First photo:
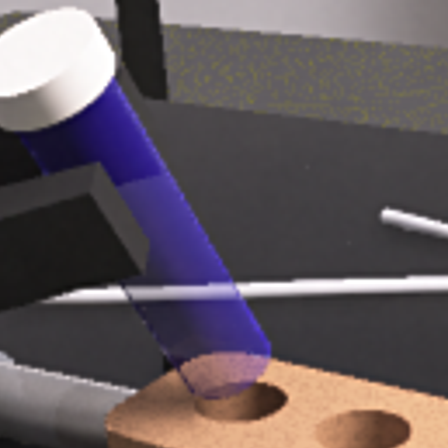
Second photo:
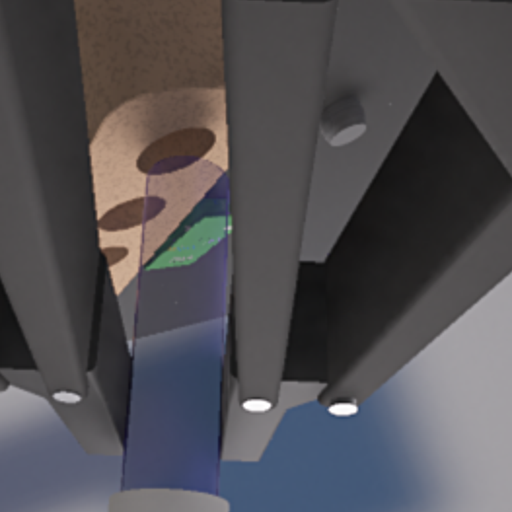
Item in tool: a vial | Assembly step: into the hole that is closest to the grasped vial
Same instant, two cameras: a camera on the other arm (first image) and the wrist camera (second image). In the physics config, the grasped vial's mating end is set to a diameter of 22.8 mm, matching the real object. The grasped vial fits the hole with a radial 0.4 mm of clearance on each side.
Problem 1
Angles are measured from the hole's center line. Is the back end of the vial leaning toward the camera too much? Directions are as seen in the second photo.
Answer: Yes
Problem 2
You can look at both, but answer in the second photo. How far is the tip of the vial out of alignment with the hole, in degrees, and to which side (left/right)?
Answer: 20 degrees, right
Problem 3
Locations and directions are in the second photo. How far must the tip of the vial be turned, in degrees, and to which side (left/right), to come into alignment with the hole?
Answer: 20 degrees, left
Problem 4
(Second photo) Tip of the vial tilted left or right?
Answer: Right
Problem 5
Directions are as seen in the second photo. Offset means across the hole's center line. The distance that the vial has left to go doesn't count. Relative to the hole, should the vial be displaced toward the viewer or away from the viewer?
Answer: Away from the viewer
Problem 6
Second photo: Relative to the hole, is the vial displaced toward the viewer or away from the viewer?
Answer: Toward the viewer
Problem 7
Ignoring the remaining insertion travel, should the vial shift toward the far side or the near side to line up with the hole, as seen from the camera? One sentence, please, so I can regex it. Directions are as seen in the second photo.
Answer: It should shift toward the far side.
